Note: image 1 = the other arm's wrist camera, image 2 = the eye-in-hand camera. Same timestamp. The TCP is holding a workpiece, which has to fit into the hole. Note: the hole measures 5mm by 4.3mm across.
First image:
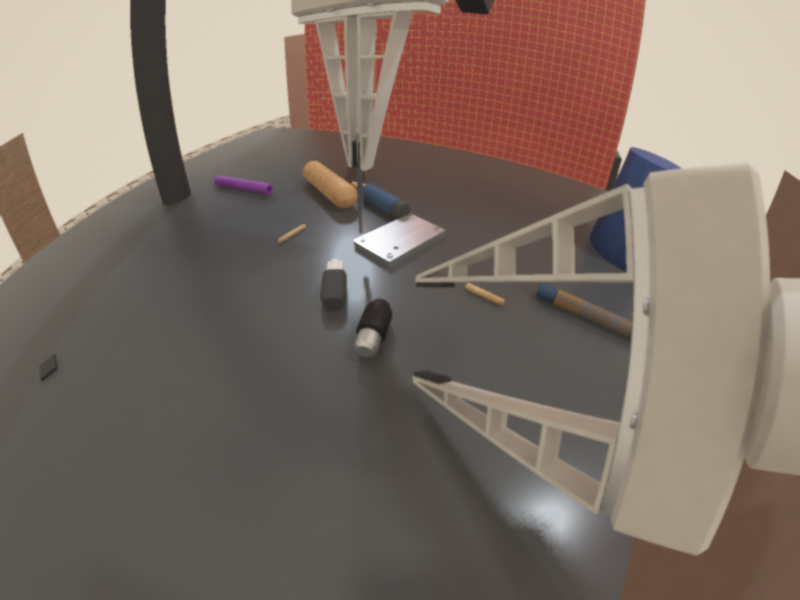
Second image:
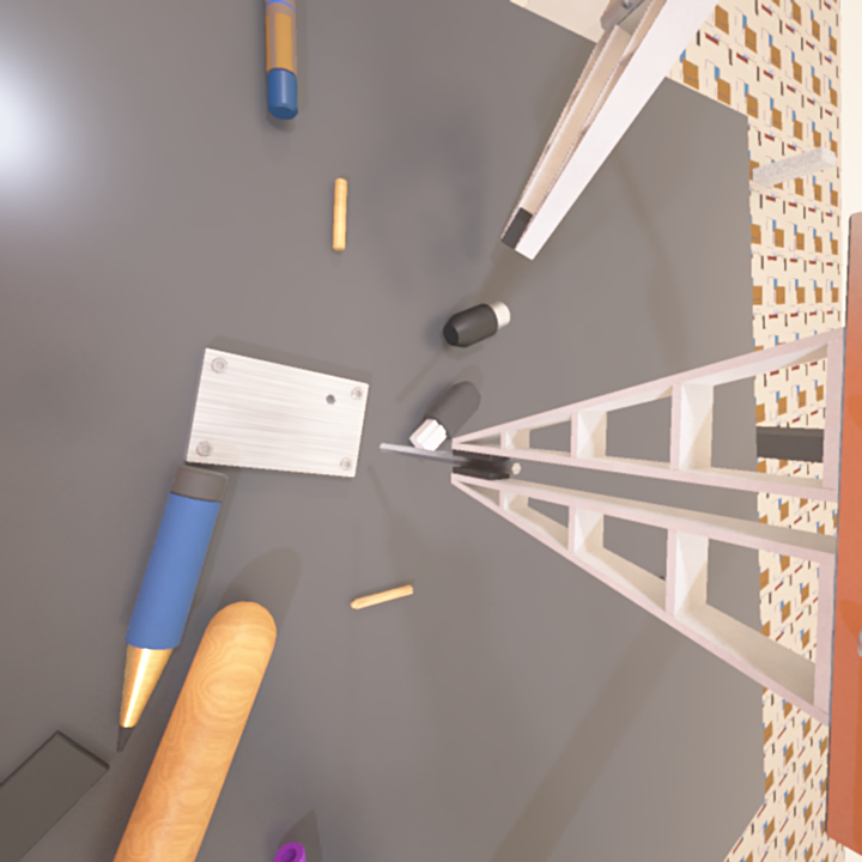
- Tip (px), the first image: [361, 232]
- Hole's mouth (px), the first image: [395, 247]
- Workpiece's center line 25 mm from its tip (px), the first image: [360, 205]
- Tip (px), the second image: [383, 447]
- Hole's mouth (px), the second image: [331, 399]
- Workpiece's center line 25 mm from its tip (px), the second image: [414, 452]
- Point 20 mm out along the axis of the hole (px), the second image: [351, 399]
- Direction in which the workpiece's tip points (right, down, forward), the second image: [-0.59, -0.03, 0.81]
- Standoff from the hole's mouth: 16.2 mm
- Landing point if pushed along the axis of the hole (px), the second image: [366, 444]
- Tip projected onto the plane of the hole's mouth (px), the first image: [362, 249]

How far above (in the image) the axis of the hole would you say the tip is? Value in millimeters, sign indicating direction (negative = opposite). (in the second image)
-19.5

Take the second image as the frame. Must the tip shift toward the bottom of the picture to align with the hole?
No

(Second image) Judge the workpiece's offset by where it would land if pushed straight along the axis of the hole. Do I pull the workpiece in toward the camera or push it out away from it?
Pull it in toward the camera, 20.2 mm.

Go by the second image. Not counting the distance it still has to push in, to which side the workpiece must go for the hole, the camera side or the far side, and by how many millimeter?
To the camera side, 20.2 mm.

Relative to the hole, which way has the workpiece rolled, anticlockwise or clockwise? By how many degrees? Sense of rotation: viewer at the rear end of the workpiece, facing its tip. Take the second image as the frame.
Unclear from this view: somewhere between 19 degrees clockwise and 12 degrees anticlockwise. I'd look again from closer, or from another side.

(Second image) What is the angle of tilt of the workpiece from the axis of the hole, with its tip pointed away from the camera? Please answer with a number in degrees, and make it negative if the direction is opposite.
0
